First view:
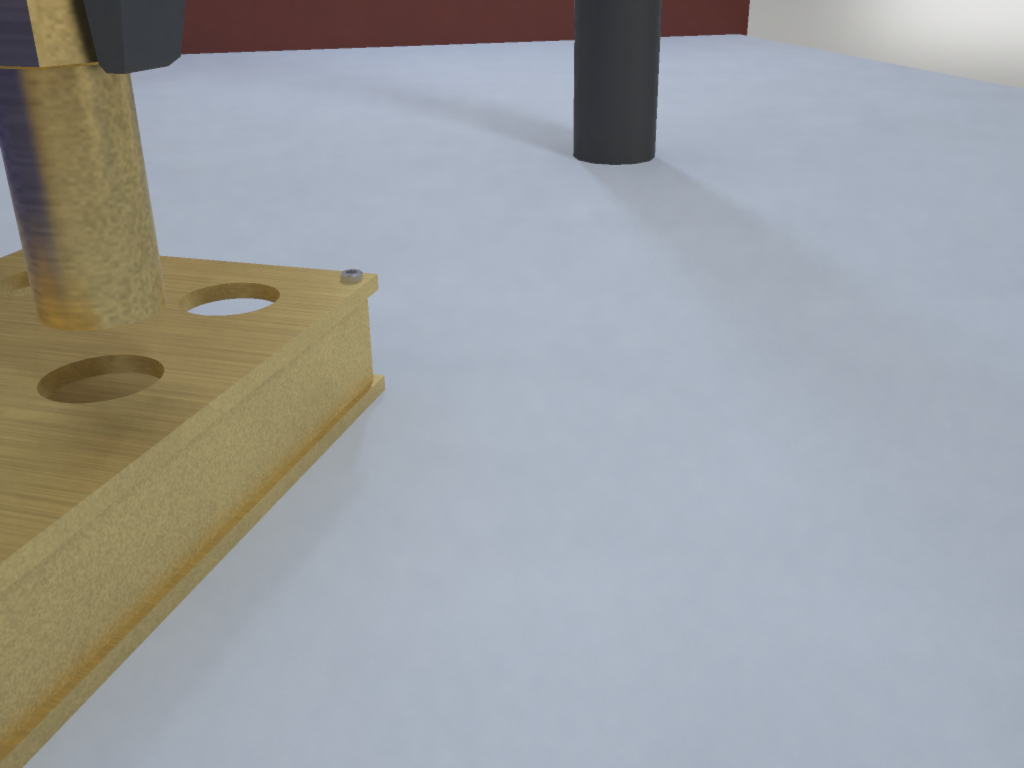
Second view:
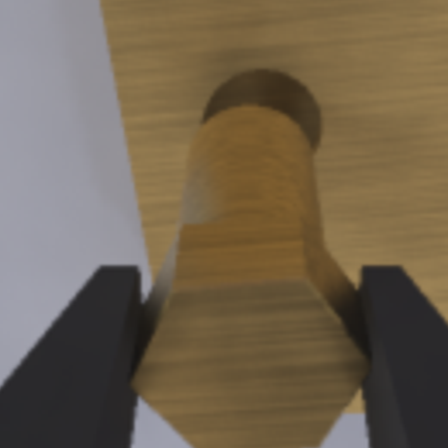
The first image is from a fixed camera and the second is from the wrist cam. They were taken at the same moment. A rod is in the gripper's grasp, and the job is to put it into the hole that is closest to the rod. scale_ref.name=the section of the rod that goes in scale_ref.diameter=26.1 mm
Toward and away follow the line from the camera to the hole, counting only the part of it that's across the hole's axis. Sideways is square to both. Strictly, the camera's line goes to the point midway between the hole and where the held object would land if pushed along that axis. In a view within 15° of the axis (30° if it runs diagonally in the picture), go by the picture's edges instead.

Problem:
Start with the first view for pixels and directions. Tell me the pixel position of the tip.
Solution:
[103, 308]
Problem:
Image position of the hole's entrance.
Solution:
[101, 377]
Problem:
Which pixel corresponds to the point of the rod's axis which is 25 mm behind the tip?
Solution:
[81, 193]
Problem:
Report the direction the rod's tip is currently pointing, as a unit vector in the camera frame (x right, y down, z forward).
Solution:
[0.01, 0.91, 0.41]
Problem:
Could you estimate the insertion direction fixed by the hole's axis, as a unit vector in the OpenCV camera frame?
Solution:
[0.01, 0.91, 0.41]
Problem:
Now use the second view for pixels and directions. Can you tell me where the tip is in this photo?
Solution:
[250, 166]
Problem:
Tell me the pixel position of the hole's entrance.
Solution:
[262, 128]
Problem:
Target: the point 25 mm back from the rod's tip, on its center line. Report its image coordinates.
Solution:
[250, 224]
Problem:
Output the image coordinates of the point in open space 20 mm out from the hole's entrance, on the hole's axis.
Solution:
[263, 167]
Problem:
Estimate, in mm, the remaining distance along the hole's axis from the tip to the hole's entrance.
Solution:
16 mm
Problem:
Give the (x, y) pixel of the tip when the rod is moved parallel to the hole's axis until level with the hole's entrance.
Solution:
[250, 135]
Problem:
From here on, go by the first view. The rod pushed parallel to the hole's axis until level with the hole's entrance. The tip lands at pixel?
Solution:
[116, 376]
